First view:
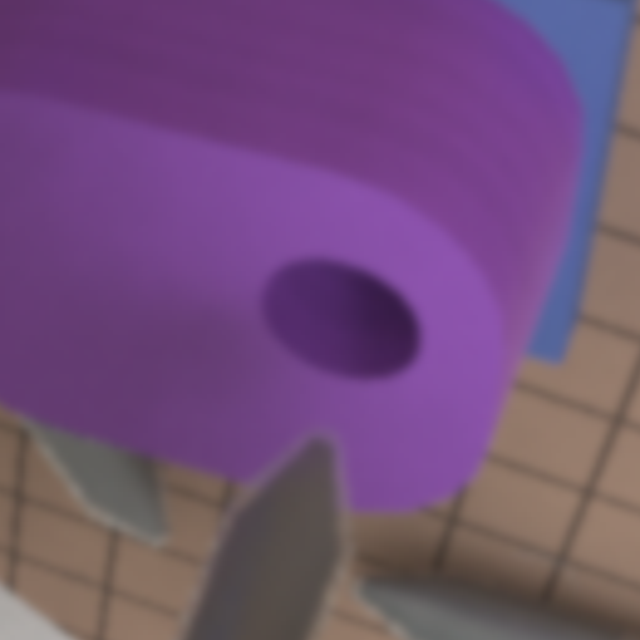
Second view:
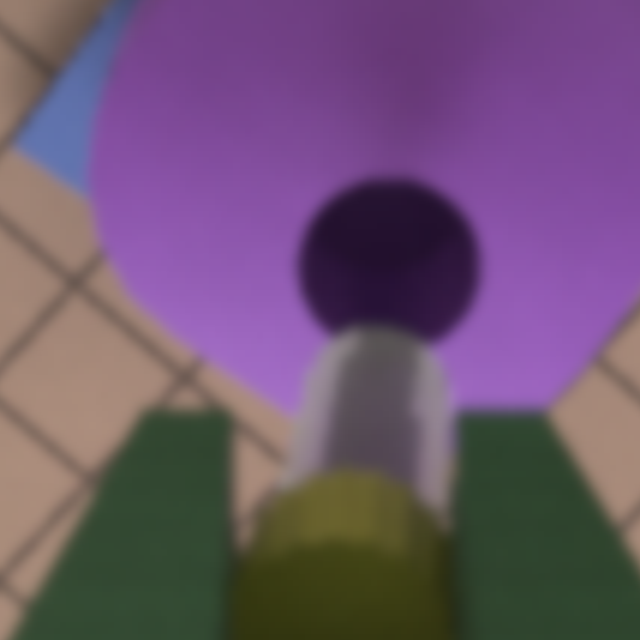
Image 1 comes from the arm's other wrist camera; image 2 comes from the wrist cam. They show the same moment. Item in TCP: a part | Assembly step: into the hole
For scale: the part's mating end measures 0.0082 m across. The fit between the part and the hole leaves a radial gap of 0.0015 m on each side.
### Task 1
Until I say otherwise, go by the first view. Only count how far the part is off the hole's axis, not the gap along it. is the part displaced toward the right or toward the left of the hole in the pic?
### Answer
toward the right
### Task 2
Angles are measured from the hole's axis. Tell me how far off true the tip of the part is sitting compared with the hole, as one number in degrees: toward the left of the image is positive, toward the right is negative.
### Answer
2°
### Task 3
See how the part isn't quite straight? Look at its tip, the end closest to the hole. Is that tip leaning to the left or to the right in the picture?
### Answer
Left
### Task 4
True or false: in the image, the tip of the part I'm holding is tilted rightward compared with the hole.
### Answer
False
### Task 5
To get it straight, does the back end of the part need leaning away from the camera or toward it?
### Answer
Toward the camera
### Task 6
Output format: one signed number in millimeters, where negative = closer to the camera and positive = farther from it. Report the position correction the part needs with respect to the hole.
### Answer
1.5
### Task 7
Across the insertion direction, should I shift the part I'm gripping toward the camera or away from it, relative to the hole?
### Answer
I should shift it away from the camera.
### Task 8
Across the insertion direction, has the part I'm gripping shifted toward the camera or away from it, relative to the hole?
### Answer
It has shifted toward the camera.
